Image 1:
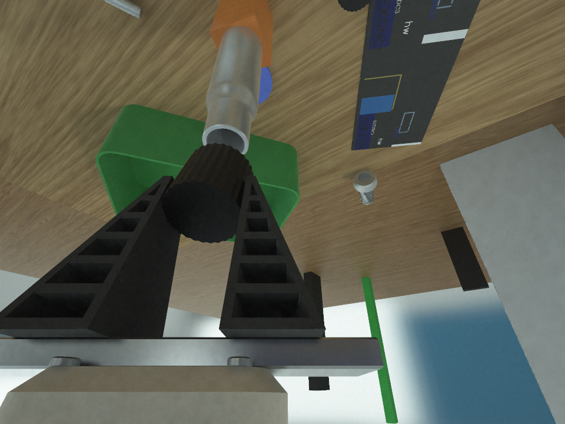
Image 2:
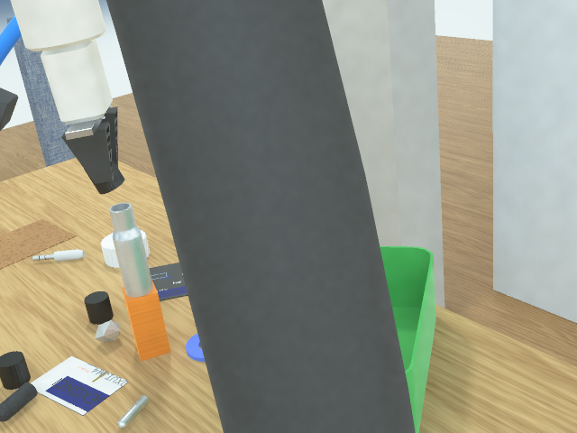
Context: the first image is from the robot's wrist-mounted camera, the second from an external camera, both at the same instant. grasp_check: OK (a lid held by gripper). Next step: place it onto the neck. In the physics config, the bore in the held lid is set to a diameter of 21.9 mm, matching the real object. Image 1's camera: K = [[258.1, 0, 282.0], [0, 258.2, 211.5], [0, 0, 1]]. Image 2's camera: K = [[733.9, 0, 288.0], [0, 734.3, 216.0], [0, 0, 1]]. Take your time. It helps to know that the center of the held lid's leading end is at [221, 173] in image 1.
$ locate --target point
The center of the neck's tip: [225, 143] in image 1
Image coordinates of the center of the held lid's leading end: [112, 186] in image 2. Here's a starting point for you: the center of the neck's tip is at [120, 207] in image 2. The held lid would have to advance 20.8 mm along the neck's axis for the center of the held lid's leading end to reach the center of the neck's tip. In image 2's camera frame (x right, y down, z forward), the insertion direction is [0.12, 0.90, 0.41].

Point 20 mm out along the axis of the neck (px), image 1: [219, 177]
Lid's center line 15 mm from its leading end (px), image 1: [211, 195]
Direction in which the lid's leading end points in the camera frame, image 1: [0.05, -0.63, 0.78]
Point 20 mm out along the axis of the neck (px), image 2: [115, 186]
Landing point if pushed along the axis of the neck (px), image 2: [116, 207]
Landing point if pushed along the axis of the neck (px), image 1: [227, 138]
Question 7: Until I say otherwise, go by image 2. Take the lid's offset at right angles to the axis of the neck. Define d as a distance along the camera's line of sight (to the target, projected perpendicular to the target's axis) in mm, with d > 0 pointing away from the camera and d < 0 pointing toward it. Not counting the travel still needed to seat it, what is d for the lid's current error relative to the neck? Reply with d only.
2.1
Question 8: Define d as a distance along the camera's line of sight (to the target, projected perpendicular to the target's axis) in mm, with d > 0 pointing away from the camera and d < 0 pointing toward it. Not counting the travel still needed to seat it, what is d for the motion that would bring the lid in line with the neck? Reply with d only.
-2.1
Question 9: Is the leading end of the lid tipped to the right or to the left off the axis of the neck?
Right
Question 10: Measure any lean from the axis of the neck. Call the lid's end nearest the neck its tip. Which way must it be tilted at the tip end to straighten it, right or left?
left
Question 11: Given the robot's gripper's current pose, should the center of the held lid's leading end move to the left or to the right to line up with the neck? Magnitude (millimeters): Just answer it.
2.9 mm right
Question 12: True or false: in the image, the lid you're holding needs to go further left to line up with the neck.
False
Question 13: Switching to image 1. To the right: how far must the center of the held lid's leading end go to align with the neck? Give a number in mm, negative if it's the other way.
-0.3
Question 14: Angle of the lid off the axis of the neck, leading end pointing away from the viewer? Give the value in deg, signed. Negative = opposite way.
16
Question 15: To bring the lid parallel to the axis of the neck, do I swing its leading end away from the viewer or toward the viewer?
Toward
